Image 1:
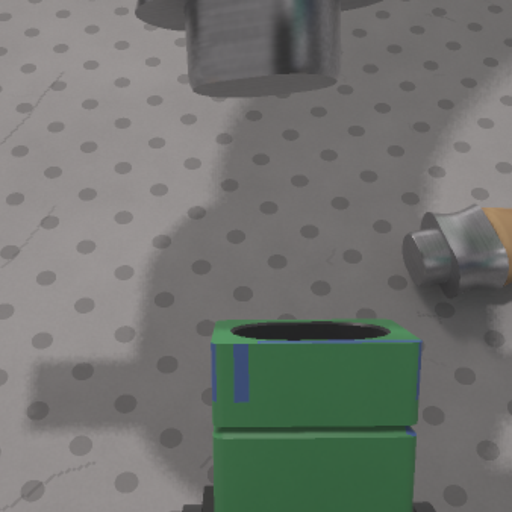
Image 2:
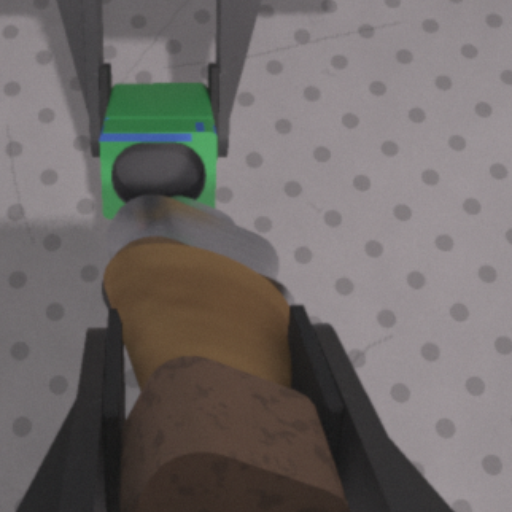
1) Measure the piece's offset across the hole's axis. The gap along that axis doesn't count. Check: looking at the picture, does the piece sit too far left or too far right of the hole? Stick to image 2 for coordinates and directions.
Too far right
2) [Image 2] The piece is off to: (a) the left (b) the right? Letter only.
b
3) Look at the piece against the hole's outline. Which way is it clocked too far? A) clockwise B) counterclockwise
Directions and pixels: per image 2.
A
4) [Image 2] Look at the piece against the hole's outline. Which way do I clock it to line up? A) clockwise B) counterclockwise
B
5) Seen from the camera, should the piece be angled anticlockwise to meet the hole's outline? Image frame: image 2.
Yes
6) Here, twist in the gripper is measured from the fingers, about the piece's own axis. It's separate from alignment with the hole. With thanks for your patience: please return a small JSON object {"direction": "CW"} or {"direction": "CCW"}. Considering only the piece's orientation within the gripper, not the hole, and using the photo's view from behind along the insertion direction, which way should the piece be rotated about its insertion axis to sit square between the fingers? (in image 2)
{"direction": "CCW"}
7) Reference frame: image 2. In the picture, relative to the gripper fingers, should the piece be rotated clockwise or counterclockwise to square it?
It should be rotated counterclockwise.
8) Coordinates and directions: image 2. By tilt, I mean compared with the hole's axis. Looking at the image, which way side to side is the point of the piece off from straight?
Left
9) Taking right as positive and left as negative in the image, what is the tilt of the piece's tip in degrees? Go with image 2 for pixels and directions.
-2°
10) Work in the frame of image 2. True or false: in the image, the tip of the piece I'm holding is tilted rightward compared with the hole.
False
